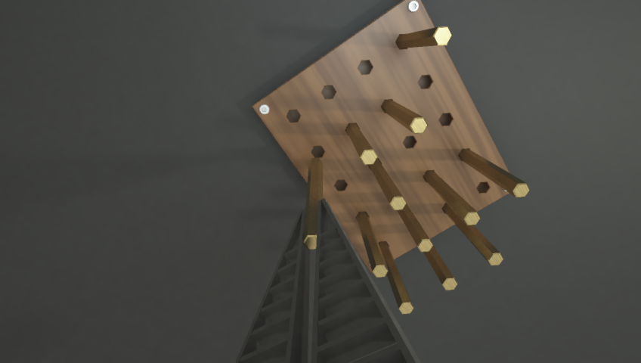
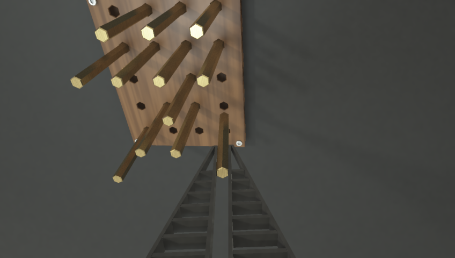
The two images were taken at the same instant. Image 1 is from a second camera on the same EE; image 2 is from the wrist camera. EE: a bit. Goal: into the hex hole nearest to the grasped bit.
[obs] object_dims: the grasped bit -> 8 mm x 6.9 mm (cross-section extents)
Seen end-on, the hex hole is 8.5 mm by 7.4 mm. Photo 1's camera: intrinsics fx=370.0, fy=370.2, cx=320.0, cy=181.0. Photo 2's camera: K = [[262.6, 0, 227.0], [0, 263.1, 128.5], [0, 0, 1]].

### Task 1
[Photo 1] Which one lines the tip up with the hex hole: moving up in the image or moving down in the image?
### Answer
Up
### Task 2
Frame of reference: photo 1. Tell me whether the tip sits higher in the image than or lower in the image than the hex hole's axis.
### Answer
Lower
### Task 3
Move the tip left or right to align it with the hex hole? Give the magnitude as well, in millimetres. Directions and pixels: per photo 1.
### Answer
Right, 1.7 mm
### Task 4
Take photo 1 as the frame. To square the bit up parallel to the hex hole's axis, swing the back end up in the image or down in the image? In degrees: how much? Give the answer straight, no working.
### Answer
Up, 9 degrees
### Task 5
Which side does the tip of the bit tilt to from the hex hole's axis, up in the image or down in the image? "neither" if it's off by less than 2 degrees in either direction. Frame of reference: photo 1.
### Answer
Up
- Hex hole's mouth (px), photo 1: (317, 152)
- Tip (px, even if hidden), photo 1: (315, 162)
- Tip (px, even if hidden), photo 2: (224, 116)
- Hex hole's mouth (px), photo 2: (223, 106)
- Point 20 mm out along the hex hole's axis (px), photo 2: (220, 118)
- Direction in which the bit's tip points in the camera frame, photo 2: [0.00, -0.47, 0.88]
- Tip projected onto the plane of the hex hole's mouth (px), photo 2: (226, 105)
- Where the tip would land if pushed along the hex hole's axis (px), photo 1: (315, 155)
